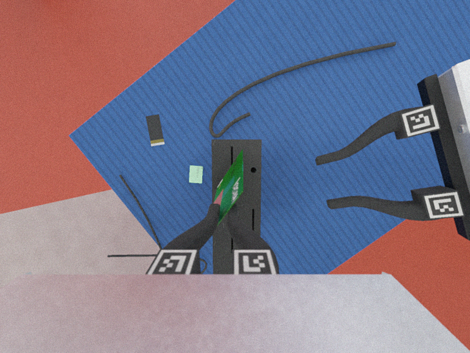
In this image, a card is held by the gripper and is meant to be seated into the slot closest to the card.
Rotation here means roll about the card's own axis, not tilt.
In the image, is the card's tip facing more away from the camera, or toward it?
away
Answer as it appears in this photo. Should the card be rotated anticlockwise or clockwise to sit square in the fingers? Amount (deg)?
32 deg anticlockwise
